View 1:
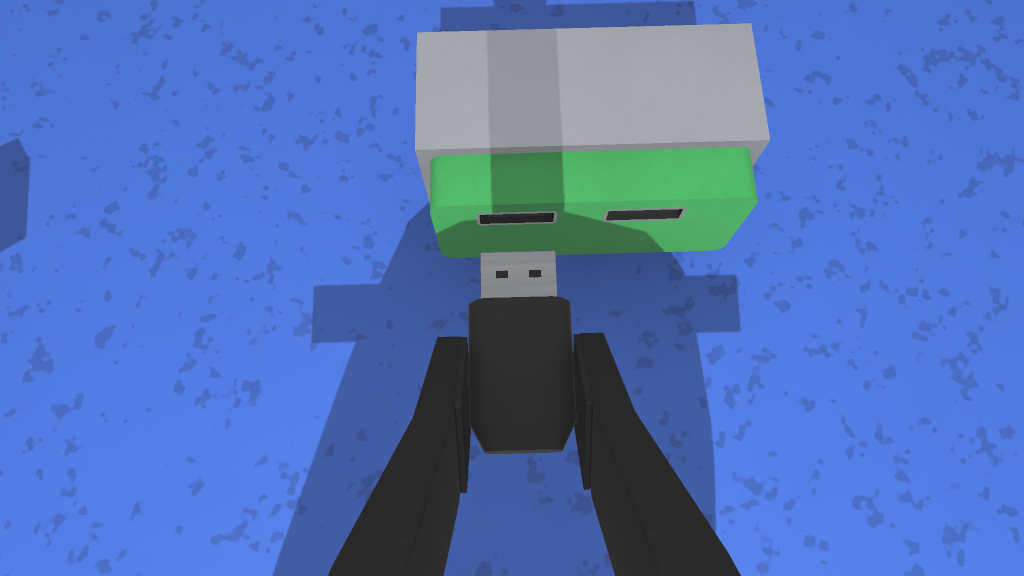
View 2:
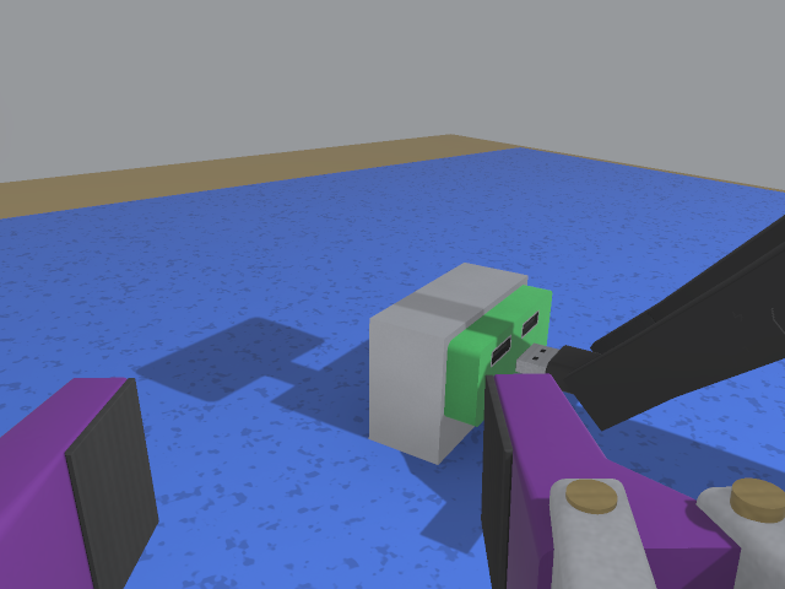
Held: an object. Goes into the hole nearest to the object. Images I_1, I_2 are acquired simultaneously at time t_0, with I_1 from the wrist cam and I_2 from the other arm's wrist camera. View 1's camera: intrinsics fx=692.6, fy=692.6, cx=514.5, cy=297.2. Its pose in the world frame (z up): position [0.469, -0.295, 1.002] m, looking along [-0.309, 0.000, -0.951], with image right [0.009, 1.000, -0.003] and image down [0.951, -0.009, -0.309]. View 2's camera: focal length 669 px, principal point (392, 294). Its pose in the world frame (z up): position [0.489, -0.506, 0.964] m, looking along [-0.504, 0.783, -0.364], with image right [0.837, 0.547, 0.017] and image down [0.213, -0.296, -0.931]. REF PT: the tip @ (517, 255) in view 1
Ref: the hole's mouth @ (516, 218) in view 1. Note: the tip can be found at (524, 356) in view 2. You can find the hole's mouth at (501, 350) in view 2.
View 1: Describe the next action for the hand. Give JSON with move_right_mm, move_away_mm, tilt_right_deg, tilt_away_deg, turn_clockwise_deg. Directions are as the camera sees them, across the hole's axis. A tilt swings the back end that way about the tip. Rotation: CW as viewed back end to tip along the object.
{"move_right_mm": 0.1, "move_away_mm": 0.0, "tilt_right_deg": 0, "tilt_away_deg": 0, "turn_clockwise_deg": 0}
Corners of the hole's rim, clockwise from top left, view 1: (479, 214), (554, 212), (553, 221), (480, 224)
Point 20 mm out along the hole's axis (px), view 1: (519, 300)
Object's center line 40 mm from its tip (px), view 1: (523, 432)
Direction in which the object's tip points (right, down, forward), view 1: [-0.03, -0.95, 0.31]
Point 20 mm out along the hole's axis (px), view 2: (553, 364)
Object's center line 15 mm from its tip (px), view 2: (564, 367)
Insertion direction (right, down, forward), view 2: [-0.85, -0.21, 0.49]
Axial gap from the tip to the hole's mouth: 9.2 mm
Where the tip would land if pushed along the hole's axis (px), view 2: (501, 350)
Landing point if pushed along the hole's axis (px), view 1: (516, 218)
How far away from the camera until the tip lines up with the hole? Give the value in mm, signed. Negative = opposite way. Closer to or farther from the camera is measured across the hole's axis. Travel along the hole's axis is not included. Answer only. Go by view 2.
0.1
